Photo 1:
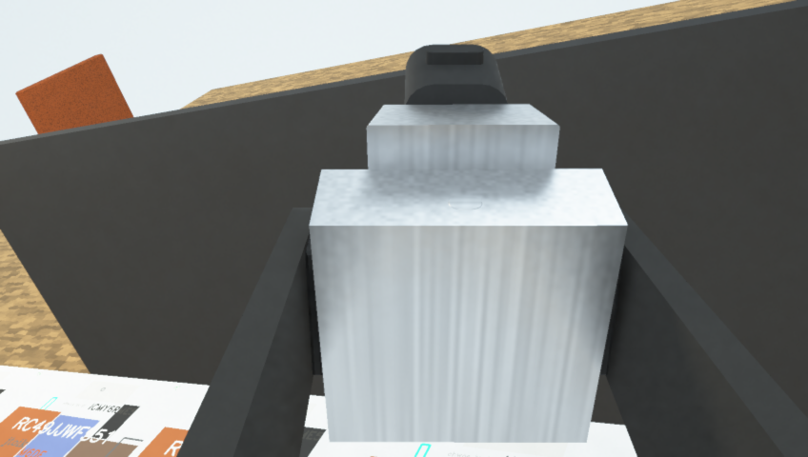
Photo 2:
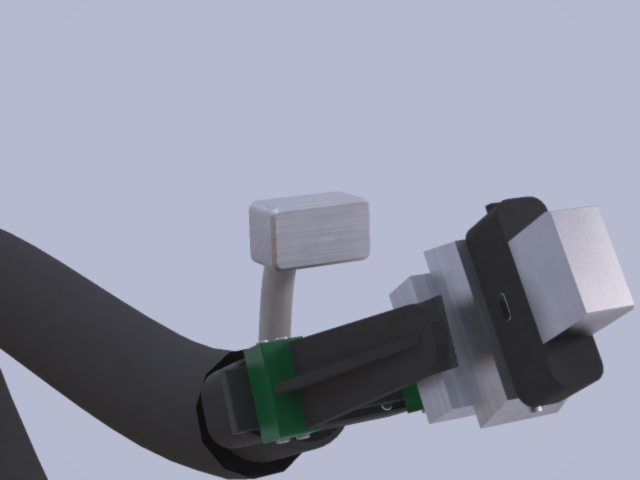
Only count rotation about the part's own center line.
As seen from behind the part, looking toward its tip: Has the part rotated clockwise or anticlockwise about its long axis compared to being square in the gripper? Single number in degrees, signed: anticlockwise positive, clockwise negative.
0
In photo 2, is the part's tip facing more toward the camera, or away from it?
Toward
